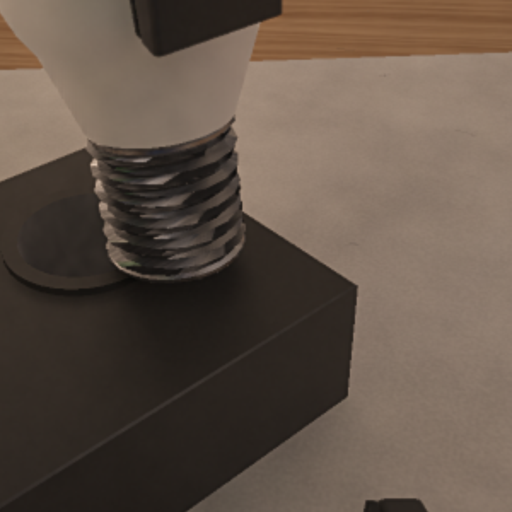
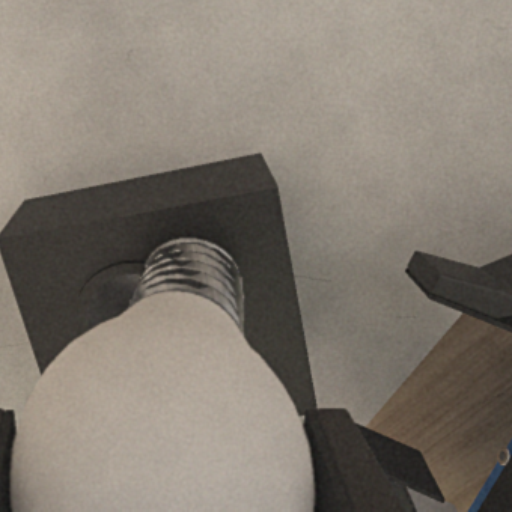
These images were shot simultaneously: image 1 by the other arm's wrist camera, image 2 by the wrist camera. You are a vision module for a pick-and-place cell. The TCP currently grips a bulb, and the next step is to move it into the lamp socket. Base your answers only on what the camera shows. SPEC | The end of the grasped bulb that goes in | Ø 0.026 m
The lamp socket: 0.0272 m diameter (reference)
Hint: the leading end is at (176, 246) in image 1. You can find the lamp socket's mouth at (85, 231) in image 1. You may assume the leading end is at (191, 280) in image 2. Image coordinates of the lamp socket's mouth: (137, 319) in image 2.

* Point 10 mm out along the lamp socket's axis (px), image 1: (79, 189)
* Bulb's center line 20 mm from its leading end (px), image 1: (162, 147)
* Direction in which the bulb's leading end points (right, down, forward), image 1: [0.15, 0.90, 0.41]
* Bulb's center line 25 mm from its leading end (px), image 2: (180, 343)
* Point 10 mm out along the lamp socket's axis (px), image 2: (133, 343)
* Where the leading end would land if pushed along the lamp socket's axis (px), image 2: (191, 277)
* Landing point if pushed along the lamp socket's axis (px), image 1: (176, 252)
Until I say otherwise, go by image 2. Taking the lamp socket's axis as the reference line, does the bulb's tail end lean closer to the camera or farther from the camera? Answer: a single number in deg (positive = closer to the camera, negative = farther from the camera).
-1
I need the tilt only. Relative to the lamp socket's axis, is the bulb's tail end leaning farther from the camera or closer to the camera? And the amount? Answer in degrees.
1° farther
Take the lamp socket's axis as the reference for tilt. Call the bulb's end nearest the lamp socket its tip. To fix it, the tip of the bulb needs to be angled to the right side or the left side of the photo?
It needs to be angled to the left side.
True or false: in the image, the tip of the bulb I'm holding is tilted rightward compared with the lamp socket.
True
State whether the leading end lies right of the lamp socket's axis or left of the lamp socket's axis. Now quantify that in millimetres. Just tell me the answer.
14 mm right
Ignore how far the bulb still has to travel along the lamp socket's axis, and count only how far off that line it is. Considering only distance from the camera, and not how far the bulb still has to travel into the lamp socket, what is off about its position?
It is too close to the camera
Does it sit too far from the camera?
No.
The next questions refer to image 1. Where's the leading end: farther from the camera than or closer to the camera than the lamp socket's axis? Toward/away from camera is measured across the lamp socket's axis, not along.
Closer
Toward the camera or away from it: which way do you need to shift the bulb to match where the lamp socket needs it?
Away
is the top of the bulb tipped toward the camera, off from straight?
no
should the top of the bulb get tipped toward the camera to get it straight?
yes
